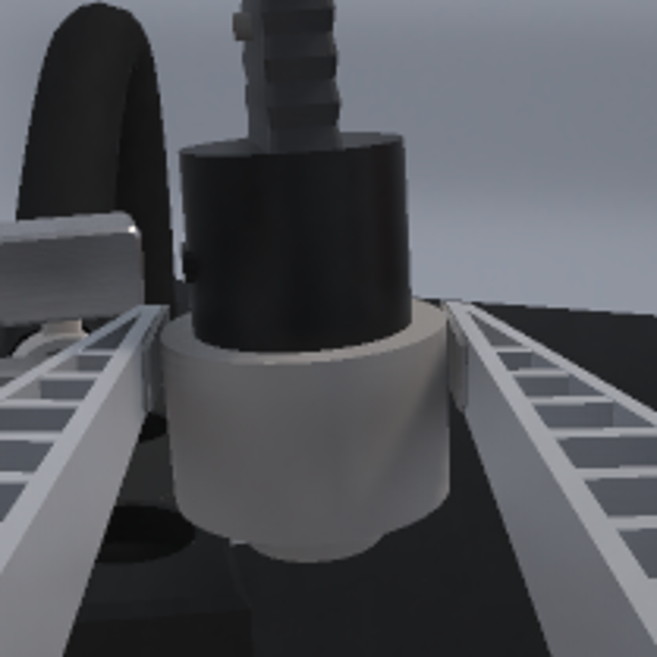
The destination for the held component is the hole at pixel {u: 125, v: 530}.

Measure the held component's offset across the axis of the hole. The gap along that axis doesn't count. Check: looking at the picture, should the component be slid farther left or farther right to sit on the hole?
Farther left
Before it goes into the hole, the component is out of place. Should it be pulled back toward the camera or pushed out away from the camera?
Pushed out
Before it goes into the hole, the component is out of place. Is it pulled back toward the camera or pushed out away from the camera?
Pulled back
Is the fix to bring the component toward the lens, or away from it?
Away from the lens, 9.3 mm.
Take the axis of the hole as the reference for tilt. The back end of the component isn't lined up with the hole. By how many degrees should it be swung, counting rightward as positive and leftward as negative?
+3°
